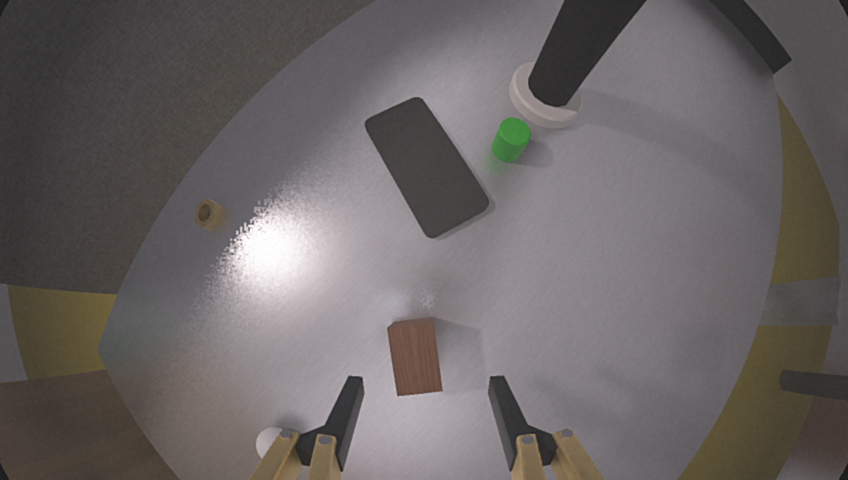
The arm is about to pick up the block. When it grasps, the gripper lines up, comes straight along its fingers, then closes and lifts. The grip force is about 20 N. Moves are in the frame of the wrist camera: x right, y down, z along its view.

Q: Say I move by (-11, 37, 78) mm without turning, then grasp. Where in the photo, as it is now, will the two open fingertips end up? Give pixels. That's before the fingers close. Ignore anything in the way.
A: (371, 380) and (449, 381)

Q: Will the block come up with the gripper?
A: No

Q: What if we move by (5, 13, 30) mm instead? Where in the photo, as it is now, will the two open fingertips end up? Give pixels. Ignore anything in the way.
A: (383, 381) and (485, 380)

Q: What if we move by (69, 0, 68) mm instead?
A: (482, 339) and (559, 333)

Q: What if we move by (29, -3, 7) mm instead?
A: (426, 375) and (541, 368)

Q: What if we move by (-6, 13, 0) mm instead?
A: (353, 406) and (474, 408)

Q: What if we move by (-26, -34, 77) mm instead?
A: (347, 289) and (430, 290)

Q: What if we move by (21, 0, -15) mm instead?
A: (405, 403) and (540, 396)

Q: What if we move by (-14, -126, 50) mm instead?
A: (355, 148) and (450, 146)

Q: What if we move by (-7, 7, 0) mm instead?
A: (349, 396) and (472, 398)
